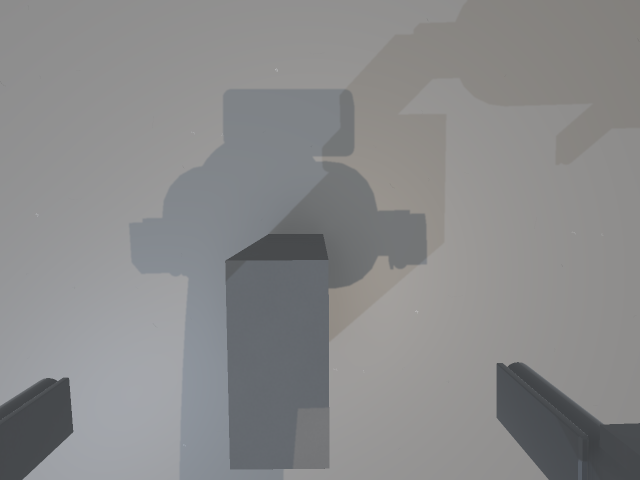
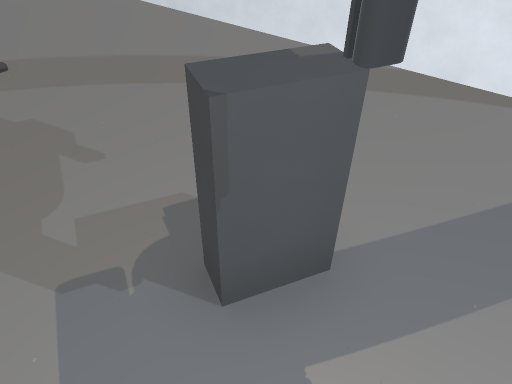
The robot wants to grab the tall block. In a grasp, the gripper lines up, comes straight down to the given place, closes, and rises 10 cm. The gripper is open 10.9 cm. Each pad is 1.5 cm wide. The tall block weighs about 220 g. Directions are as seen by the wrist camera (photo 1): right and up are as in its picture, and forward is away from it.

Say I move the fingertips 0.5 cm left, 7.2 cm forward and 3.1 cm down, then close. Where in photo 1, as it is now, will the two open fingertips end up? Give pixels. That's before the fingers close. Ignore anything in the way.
(155, 416) and (416, 407)

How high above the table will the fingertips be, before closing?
7.4 cm

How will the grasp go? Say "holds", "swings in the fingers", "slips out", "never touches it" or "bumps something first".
holds
